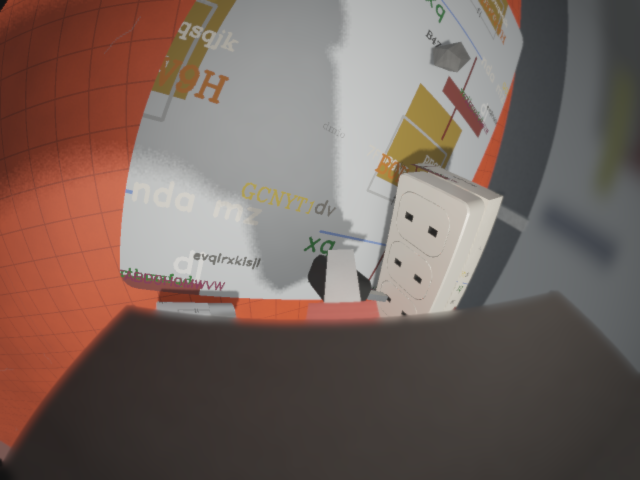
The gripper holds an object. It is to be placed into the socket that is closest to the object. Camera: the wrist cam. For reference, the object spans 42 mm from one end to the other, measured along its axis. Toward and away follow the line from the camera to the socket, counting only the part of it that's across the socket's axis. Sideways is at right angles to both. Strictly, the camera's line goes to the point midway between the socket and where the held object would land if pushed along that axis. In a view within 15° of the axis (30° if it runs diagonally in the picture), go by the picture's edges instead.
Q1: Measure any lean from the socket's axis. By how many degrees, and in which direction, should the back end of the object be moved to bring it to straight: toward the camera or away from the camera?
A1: 14°, away from the camera
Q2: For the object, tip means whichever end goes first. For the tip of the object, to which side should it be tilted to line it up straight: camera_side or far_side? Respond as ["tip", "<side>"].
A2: ["tip", "camera_side"]
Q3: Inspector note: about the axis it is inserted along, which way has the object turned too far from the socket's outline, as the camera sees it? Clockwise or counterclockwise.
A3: counterclockwise
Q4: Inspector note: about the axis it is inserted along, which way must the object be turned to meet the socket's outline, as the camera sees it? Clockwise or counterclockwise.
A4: clockwise
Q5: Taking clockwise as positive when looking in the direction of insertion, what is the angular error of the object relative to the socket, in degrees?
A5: -12°
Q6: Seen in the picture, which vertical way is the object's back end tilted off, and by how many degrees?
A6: Up, 24°
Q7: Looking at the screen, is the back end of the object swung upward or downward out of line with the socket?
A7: upward
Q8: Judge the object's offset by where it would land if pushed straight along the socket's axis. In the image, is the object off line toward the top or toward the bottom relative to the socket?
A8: Toward the bottom
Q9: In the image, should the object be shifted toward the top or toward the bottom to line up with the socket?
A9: Toward the top
